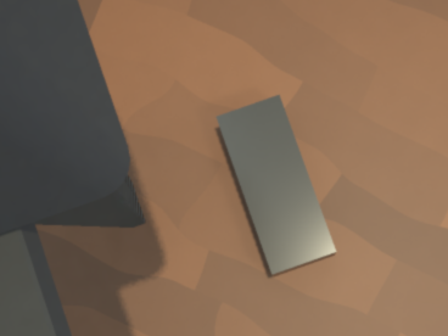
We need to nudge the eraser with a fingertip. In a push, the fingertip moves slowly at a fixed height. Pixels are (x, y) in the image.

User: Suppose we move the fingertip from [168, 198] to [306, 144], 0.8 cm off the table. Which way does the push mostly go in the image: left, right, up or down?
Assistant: right

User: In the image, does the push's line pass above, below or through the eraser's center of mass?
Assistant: Above it

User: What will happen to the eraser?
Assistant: It slides, and turns clockwise by about 40° (seen from above).
